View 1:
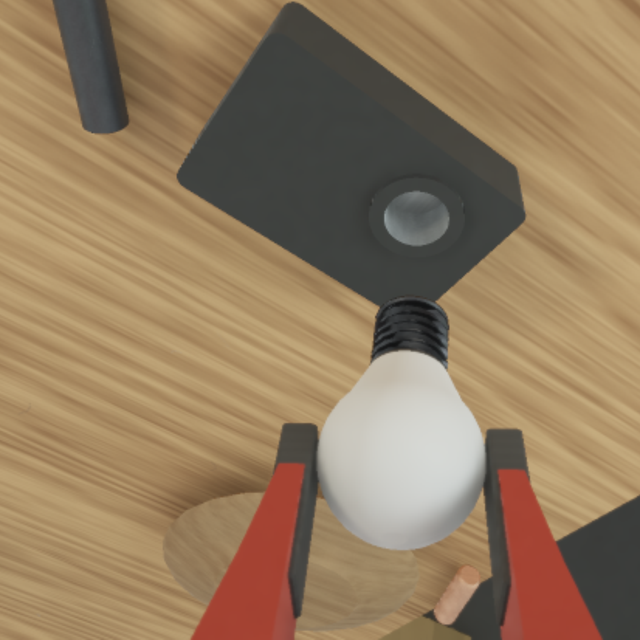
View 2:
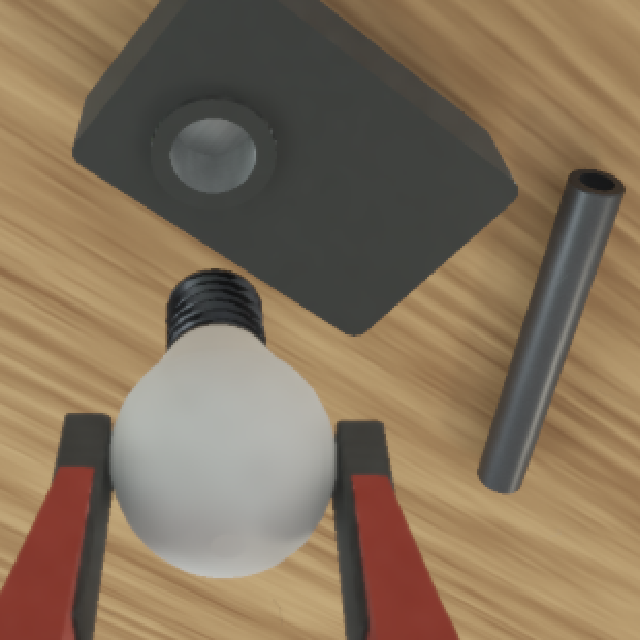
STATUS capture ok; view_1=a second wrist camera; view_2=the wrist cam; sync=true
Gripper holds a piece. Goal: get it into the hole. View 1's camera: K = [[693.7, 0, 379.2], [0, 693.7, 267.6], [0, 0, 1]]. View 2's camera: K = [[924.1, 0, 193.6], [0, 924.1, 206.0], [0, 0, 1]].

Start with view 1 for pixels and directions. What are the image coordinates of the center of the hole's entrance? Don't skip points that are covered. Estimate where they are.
(416, 219)
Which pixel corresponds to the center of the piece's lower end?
(412, 319)
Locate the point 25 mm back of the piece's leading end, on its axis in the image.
(405, 409)
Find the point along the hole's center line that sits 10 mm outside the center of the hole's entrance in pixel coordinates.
(415, 239)
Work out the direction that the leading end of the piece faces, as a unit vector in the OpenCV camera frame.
[0.09, -0.66, 0.74]
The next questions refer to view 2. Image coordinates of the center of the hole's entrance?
(213, 156)
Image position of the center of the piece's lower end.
(213, 306)
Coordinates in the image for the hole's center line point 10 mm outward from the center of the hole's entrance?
(213, 180)
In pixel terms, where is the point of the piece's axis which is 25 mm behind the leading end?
(219, 401)
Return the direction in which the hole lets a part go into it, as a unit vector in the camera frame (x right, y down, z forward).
[0.02, -0.54, 0.84]
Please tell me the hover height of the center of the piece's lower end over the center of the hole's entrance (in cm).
4.65
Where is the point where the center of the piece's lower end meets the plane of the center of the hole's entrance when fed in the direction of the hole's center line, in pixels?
(213, 172)
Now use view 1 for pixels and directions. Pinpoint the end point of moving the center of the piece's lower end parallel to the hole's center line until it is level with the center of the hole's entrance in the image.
(416, 207)
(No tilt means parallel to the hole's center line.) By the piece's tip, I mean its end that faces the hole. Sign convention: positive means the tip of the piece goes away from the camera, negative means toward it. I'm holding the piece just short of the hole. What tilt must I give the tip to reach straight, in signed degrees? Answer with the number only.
4
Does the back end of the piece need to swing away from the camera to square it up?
No
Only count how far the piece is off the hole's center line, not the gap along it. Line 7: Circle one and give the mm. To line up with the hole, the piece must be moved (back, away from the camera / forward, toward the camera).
Back, away from the camera, 3.8 mm
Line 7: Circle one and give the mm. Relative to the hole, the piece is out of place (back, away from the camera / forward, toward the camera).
Forward, toward the camera, 3.8 mm
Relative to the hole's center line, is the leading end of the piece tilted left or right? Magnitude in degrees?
2° right
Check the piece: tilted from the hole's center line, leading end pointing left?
No
